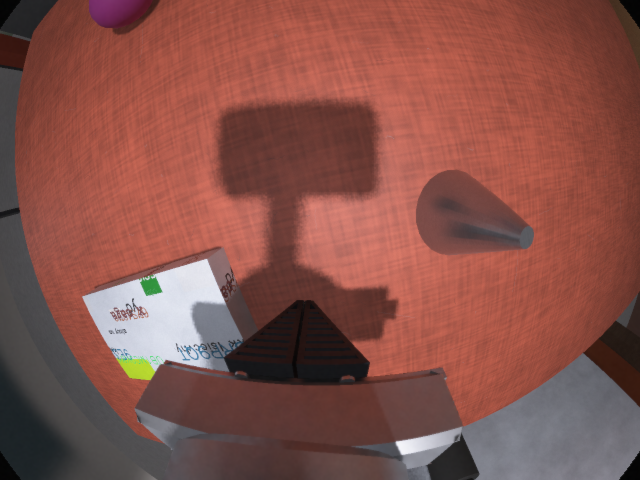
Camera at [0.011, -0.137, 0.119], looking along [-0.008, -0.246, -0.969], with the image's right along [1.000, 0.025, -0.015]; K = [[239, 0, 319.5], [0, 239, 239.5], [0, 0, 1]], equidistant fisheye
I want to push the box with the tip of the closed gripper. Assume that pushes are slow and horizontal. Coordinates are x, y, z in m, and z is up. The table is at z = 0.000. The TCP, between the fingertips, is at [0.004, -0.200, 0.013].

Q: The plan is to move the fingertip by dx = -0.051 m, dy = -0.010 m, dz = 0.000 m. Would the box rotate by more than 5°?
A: No
